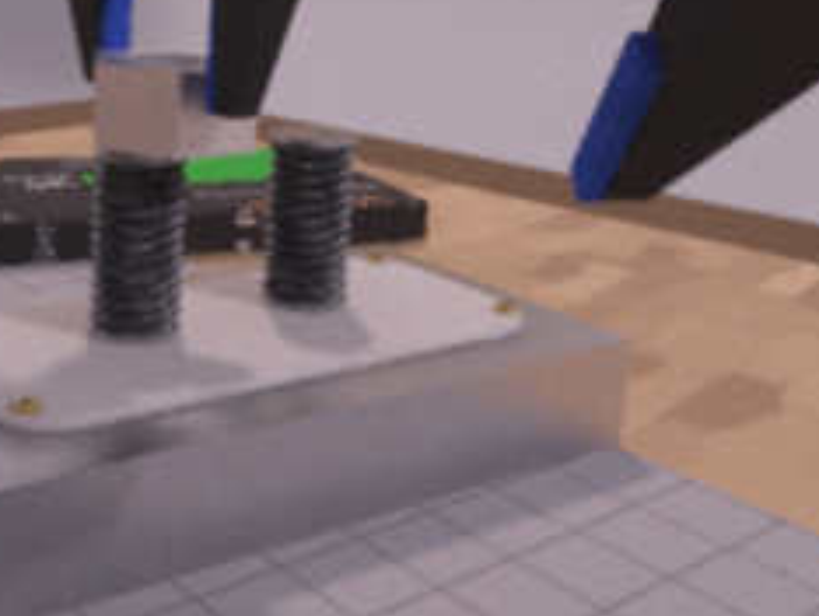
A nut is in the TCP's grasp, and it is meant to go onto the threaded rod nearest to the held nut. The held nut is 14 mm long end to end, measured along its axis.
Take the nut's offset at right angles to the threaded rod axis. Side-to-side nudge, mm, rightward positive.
-4.8 mm
